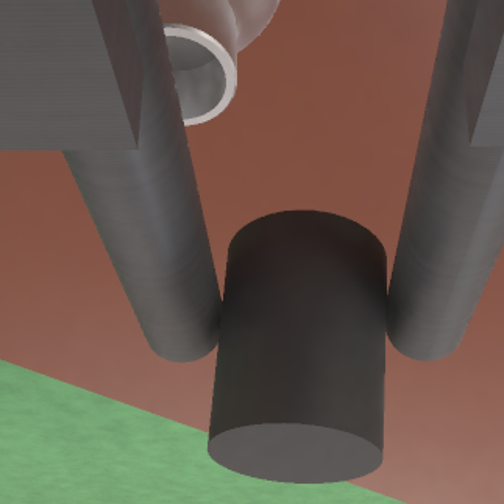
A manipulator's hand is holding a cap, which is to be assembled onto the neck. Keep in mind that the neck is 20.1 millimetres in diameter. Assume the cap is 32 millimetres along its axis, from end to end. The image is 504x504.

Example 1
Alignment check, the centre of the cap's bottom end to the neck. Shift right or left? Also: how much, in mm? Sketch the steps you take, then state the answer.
Leading end at (307, 261), neck at (175, 80)
Gap along the axis ≈ 33.5 mm
Pushed straight on, it lands at (298, 90)
Its miss has a component of 122.3 px right
Scale that way ≈ 6.05 px/mm
Offset = 122.3 / 6.05 = 20.2 mm
Answer: 20.2 mm left
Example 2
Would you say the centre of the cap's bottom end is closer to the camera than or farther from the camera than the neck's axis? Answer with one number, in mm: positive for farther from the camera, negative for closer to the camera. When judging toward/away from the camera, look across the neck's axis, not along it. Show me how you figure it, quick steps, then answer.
Leading end at (307, 261), neck at (175, 80)
Gap along the axis ≈ 33.5 mm
Pushed straight on, it lands at (298, 90)
Its miss has a component of 7.5 px farther from the camera
Scale that way ≈ 4.97 px/mm
Offset = 7.5 / 4.97 = 1.5 mm
Answer: 1.5
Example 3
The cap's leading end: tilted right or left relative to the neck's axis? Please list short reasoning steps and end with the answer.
Leading end at (307, 261)
30 mm back along its center line: (295, 444)
If it were straight, that would be at (316, 444)
The difference has a component of 20.9 px left
At about 7.13 px/mm, that's 20.9 / 7.13 = 2.9 mm
Its rear end leans asin(2.9 / 30) = 6° that way, so its leading end points right
Answer: right
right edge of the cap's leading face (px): (385, 267)
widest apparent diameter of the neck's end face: 120 px
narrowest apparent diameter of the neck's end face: 95 px
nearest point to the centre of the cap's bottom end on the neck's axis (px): (172, 254)
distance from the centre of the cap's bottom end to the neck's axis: 20.3 mm
